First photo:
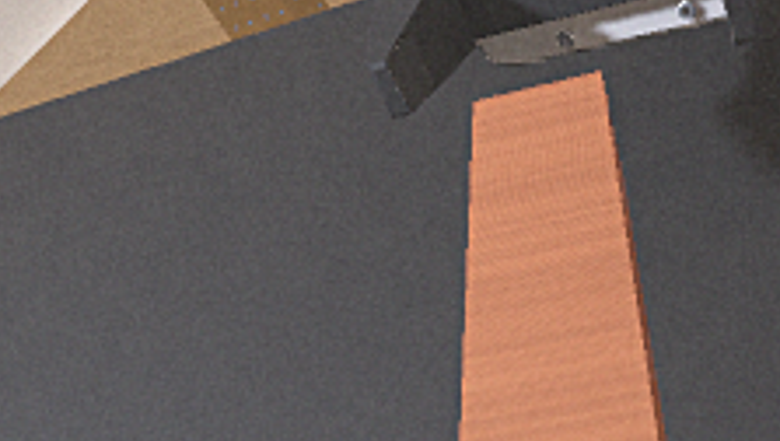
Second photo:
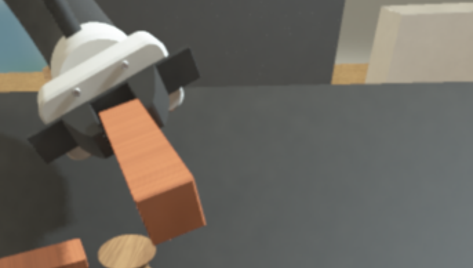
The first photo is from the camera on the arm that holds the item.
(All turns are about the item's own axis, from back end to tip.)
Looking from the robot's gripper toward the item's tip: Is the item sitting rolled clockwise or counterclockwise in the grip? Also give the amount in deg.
9.4° counterclockwise
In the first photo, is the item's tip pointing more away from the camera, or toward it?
away
